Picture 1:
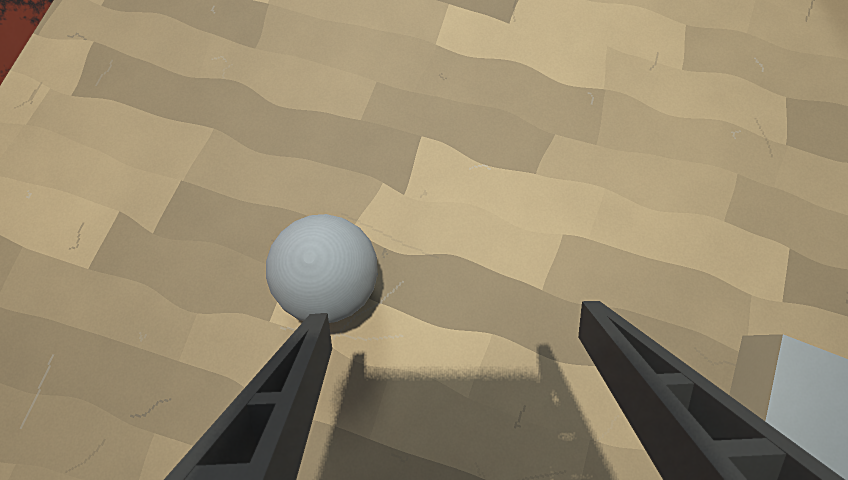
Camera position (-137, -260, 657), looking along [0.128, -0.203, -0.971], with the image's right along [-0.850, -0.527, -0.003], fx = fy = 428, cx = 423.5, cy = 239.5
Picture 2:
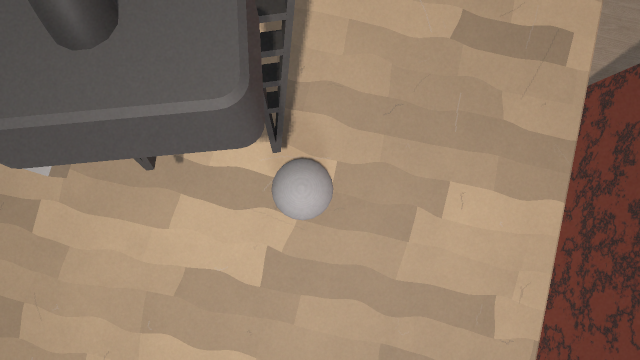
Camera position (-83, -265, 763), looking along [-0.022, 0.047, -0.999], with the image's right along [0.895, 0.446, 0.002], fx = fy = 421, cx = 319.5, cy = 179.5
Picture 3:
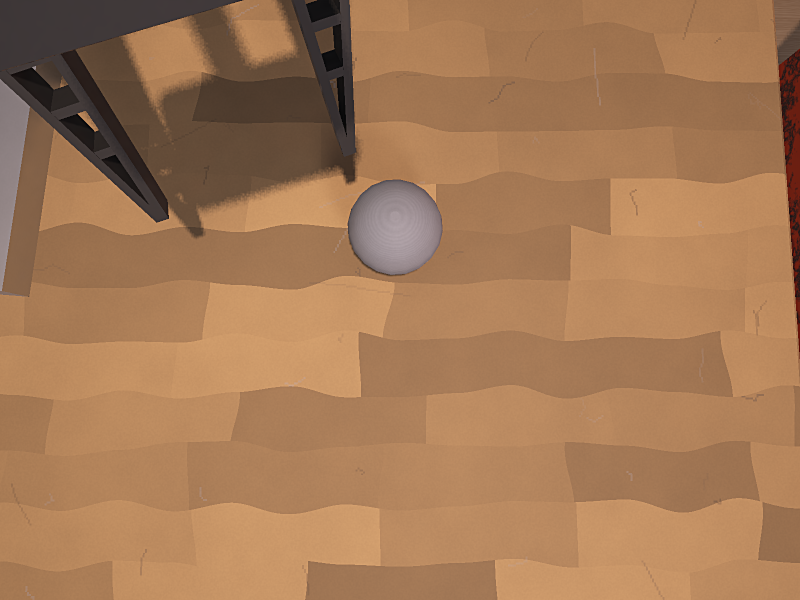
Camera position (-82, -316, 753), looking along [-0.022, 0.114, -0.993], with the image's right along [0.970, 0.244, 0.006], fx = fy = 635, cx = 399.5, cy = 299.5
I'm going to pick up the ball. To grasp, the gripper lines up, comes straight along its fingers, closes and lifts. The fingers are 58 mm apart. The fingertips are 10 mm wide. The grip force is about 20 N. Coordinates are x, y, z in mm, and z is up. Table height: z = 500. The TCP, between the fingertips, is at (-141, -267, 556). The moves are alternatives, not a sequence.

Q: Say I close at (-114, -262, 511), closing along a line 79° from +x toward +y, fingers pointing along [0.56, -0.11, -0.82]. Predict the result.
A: A finger catches its edge, and pushes it aside.

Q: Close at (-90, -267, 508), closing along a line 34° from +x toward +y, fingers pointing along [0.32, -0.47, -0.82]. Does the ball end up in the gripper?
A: Yes

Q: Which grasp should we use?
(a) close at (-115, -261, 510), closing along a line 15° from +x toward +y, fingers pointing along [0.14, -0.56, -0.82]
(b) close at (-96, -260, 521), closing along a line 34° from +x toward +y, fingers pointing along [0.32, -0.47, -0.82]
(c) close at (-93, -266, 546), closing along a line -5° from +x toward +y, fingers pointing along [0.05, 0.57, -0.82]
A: (b)
